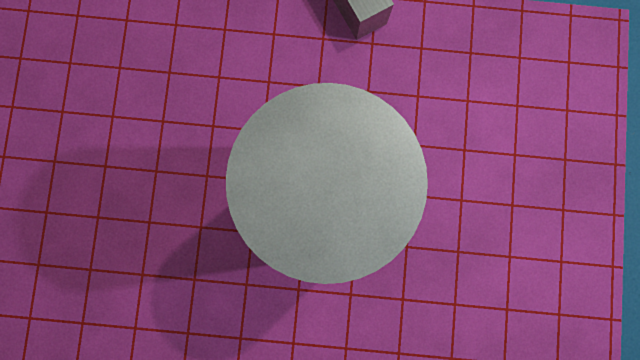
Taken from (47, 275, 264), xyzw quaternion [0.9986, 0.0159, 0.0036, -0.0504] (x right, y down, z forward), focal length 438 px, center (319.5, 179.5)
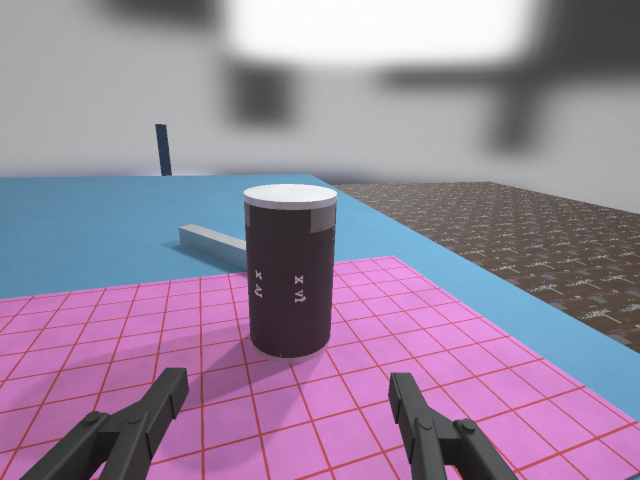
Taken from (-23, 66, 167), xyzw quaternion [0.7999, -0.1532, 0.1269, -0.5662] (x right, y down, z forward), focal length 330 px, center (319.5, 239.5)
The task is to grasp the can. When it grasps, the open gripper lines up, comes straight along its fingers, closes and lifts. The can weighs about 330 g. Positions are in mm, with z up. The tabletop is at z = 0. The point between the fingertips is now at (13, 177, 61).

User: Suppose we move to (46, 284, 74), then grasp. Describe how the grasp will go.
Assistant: It's held firmly, and lifts cleanly.

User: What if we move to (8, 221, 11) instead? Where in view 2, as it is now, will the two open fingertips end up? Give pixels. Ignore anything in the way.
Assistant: (185, 399) and (333, 402)

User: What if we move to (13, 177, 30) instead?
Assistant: (194, 433) and (382, 437)

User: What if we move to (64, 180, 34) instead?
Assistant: (296, 393) and (462, 396)

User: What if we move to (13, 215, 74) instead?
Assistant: (182, 310) and (350, 314)

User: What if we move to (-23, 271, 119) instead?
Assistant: (106, 207) and (257, 211)

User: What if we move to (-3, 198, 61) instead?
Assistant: (151, 357) and (337, 361)

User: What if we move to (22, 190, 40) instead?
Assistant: (210, 392) and (385, 395)

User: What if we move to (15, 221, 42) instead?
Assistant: (191, 353) and (345, 357)
